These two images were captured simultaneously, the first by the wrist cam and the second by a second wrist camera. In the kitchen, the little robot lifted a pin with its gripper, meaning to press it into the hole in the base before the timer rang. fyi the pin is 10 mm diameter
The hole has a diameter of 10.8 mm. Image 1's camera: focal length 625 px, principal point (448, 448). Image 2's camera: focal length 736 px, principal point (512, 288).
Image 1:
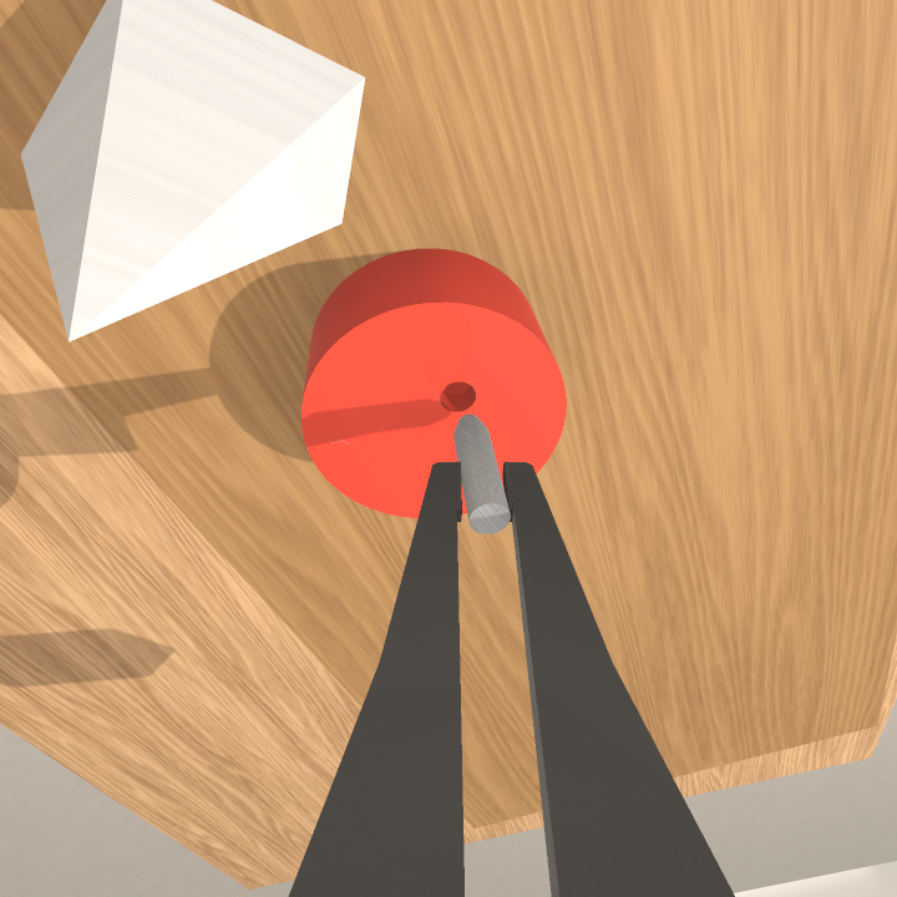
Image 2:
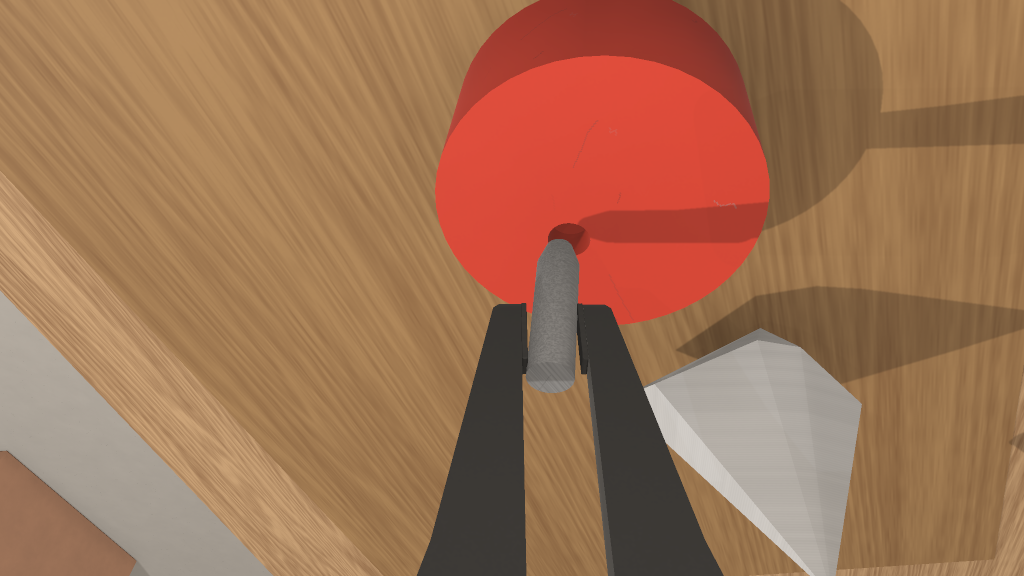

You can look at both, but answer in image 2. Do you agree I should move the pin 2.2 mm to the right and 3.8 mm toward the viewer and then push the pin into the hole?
No. That move goes the wrong way. Shift the pin 2.2 mm to the right and 3.8 mm away from the viewer. Then push it straight in.
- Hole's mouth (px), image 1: (458, 397)
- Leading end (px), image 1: (468, 423)
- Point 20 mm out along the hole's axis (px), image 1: (466, 438)
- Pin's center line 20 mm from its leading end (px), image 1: (478, 467)
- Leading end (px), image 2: (559, 248)
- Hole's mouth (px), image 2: (568, 239)
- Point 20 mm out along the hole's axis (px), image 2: (565, 294)
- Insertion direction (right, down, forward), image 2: [0.10, -0.68, 0.73]
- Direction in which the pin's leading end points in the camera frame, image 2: [0.09, -0.70, 0.71]
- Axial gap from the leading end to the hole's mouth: 8.3 mm
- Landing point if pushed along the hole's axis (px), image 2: (560, 227)
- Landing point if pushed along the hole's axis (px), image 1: (465, 407)
